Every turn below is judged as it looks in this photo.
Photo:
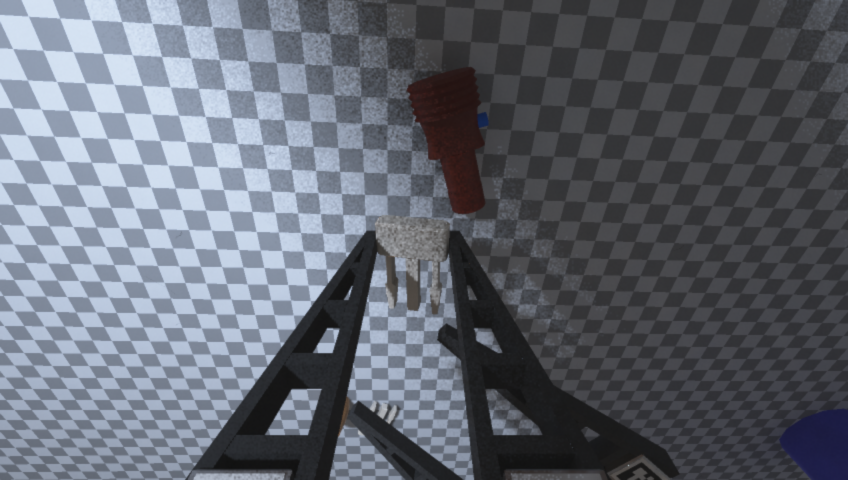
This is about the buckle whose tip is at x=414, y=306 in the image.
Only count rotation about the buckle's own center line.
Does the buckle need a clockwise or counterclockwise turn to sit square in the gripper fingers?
Counterclockwise
